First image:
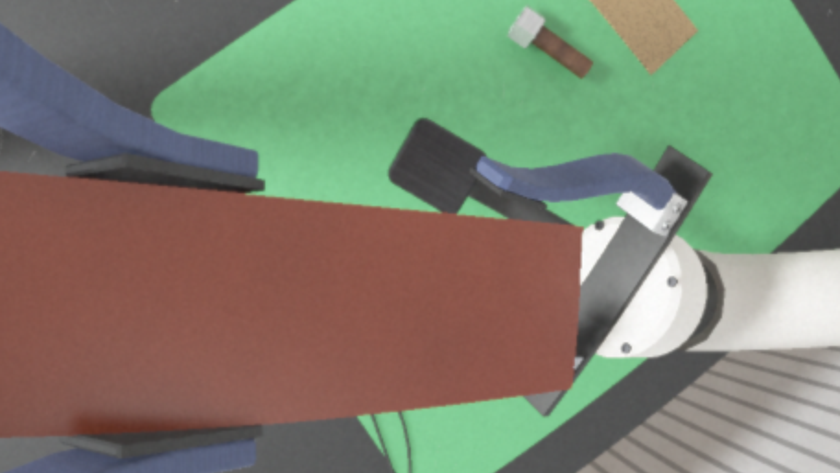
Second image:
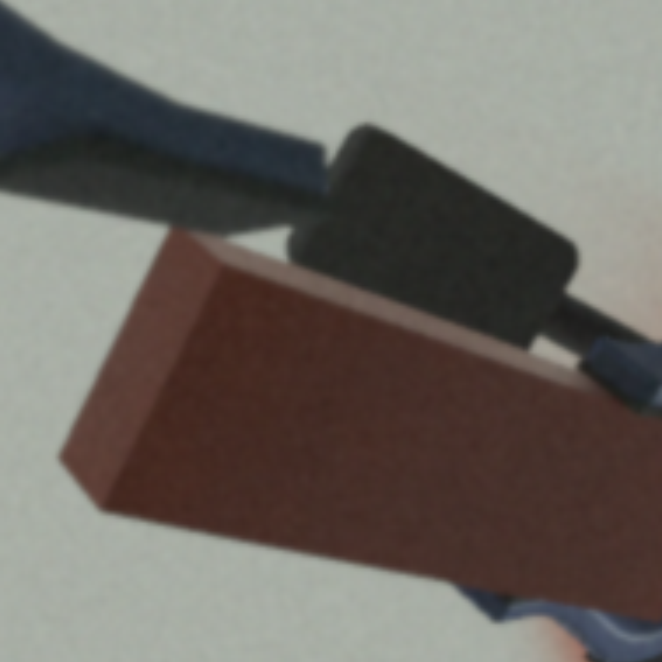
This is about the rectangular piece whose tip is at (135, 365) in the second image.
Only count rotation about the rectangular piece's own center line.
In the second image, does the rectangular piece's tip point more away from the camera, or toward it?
Toward
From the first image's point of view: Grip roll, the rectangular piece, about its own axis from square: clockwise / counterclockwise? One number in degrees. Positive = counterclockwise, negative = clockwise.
-6
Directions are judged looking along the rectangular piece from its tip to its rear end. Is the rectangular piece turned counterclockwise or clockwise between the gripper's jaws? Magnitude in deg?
Counterclockwise, 6°
